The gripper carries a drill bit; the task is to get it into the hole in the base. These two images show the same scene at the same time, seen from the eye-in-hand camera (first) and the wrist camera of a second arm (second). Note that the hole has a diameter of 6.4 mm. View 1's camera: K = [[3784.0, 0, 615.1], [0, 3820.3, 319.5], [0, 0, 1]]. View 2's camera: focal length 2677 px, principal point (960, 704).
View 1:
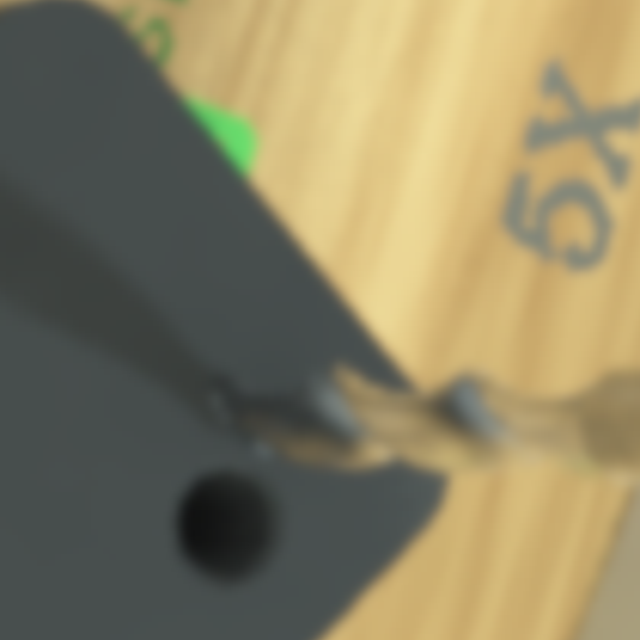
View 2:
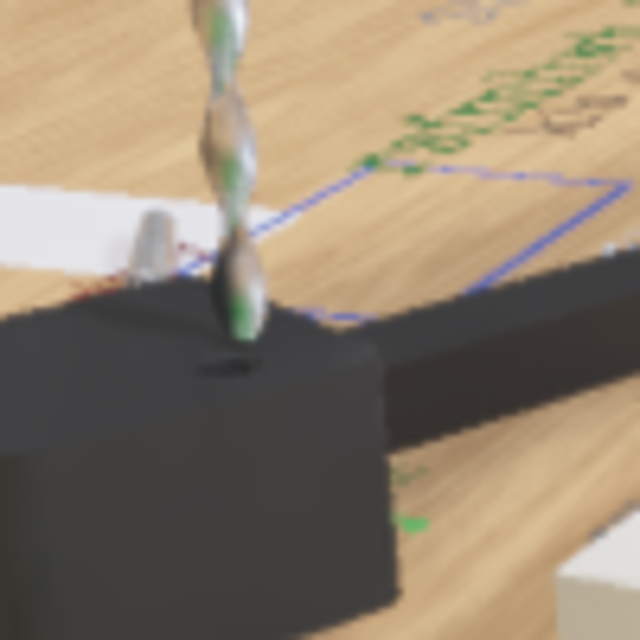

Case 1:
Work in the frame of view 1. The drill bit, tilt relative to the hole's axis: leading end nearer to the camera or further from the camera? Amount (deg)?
nearer, 3°
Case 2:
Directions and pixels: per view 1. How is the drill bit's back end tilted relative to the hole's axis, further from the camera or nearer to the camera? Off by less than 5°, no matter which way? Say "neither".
neither
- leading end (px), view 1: (241, 413)
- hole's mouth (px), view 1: (227, 523)
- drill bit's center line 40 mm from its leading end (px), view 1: (614, 423)
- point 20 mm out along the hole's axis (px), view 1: (380, 535)
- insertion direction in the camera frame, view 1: [-0.51, 0.01, 0.86]
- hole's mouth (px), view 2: (227, 364)
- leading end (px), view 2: (240, 332)
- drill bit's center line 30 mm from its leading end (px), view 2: (222, 53)
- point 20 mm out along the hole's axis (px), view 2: (203, 178)
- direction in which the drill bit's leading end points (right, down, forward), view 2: [-0.06, 0.89, 0.45]
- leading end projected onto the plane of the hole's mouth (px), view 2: (242, 344)
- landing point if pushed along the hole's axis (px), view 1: (231, 413)
